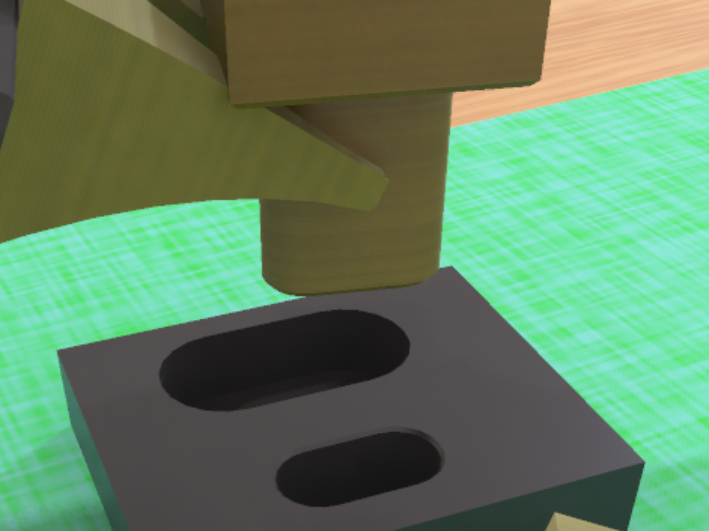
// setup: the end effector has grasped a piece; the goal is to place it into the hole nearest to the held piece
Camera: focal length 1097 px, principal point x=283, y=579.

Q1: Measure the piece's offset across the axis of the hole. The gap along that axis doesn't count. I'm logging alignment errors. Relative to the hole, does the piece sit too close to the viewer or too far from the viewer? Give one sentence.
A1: It sits too far from the viewer.
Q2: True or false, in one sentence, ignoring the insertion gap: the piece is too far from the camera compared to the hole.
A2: True, it is too far from the camera.
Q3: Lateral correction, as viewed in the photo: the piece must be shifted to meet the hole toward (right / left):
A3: Right
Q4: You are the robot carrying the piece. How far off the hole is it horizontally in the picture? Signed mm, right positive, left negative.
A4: -2.2 mm
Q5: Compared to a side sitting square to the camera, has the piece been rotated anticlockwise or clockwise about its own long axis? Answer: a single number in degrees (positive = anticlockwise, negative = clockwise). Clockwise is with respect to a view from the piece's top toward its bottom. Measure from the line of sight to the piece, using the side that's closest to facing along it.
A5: 12
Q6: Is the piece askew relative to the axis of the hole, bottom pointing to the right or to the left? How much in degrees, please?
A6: 0 deg
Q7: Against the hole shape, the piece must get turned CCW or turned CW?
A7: CCW
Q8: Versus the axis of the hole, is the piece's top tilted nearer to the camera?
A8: No
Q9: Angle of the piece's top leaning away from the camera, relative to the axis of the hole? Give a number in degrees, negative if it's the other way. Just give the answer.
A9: 2
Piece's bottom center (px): x=350, y=274
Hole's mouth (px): x=358, y=465
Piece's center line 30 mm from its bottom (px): x=354, y=78
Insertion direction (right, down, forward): [0.02, 0.71, 0.70]
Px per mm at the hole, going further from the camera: 3.5
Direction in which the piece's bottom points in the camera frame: [0.02, 0.74, 0.67]
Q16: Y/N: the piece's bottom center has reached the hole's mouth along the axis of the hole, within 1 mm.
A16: No
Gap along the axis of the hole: 35.0 mm
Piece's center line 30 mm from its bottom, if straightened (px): x=354, y=81
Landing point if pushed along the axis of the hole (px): x=346, y=448
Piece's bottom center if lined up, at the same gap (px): x=364, y=289
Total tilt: 2 deg
